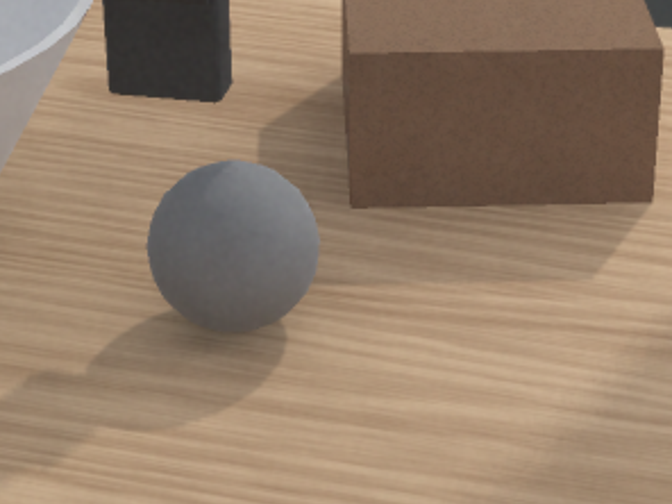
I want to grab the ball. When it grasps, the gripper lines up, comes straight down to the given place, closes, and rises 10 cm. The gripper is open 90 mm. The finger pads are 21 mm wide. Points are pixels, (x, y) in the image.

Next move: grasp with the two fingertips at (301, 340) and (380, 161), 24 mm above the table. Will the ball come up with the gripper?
No
